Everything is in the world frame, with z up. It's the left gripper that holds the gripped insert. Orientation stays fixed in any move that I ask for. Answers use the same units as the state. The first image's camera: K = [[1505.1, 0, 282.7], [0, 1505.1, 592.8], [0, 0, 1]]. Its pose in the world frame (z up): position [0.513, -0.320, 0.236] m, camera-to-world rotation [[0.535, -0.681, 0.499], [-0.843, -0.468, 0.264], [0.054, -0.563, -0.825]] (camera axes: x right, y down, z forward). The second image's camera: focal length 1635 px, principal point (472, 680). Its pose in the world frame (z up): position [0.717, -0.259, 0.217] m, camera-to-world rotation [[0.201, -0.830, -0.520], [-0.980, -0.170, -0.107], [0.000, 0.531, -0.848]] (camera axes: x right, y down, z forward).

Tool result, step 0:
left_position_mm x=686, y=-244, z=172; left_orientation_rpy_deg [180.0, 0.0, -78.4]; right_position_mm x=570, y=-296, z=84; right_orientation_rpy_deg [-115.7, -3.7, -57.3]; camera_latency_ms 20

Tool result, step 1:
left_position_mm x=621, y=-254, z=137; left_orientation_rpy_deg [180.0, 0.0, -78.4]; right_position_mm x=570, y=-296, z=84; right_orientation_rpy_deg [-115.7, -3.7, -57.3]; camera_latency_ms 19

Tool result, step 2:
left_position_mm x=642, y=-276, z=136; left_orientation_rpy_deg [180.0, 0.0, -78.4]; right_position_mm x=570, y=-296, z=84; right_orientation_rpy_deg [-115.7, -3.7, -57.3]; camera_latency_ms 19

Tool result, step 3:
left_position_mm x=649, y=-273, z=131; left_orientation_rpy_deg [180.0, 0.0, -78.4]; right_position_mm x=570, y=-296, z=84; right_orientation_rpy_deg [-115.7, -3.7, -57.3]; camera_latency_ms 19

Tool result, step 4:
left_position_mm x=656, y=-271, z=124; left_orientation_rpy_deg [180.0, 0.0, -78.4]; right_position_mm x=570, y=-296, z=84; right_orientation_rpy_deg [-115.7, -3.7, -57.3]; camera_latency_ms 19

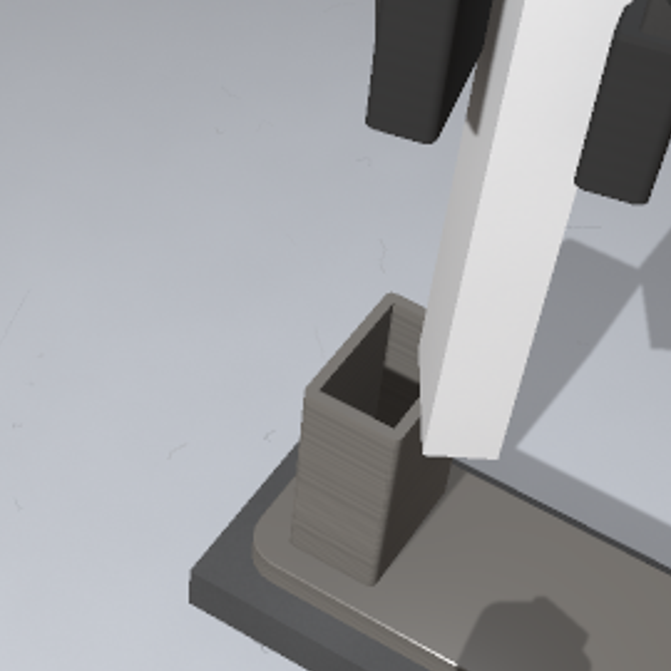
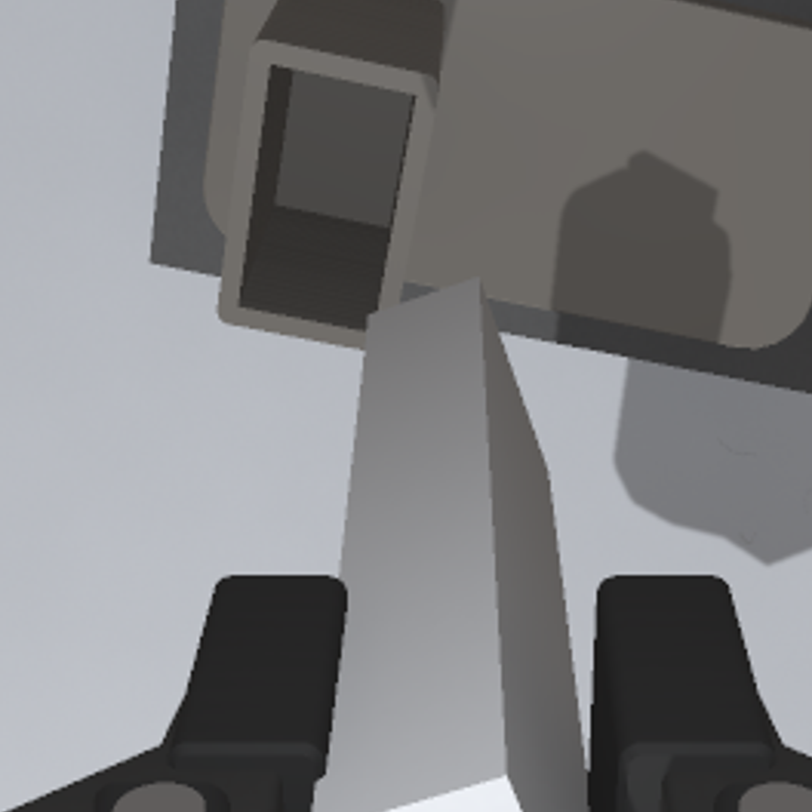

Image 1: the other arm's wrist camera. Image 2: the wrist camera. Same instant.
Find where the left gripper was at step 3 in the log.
x=649, y=-273, z=131
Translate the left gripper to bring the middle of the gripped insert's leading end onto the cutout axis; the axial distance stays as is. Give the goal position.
x=668, y=-255, z=124
